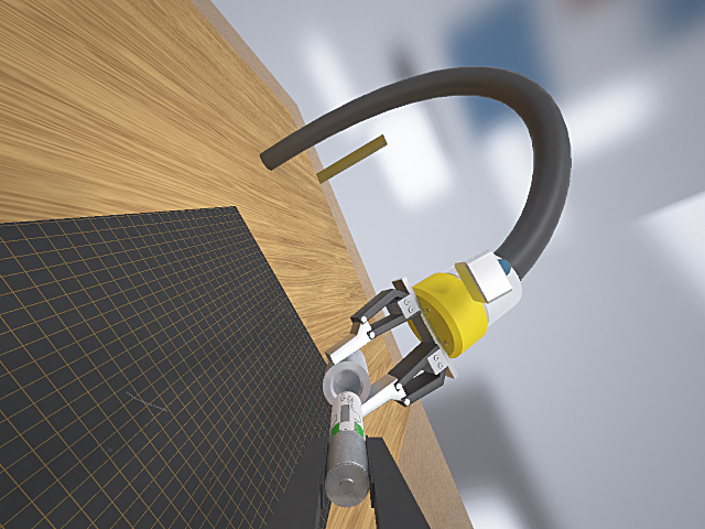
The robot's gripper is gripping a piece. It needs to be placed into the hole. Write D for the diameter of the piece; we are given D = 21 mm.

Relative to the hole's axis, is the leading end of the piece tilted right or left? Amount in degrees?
0°
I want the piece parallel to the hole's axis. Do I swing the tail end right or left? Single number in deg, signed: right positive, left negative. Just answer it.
0
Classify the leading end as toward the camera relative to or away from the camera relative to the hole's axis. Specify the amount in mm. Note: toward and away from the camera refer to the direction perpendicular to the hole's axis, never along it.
Away, 3.3 mm
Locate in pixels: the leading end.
(347, 405)
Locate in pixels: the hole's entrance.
(346, 385)
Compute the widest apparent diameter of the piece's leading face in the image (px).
29 px
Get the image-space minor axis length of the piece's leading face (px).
29 px
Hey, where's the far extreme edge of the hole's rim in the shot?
(346, 400)
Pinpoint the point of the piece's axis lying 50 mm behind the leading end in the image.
(347, 454)
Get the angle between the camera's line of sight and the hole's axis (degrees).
22°
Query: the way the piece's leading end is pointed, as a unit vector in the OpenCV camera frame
[-0.02, 0.02, 1.00]
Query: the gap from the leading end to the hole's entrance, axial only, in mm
26.9 mm
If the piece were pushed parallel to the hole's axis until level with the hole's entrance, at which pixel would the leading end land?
(346, 389)
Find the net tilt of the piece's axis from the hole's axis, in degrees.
1°
